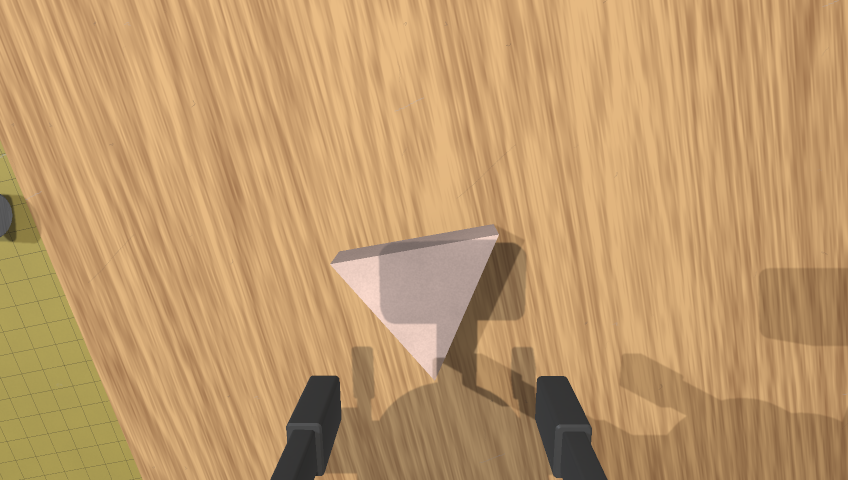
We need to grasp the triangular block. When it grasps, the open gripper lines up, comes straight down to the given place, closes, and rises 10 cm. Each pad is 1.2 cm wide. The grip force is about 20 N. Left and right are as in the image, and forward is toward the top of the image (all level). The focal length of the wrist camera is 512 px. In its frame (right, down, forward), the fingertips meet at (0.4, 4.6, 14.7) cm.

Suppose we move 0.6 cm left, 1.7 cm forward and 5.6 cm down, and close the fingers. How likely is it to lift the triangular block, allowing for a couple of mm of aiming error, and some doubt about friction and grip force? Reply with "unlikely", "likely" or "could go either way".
unlikely

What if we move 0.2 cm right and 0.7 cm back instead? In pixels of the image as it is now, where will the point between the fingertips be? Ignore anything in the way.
(445, 420)

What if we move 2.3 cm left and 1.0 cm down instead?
(363, 380)

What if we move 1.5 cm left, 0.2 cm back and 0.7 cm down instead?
(387, 391)
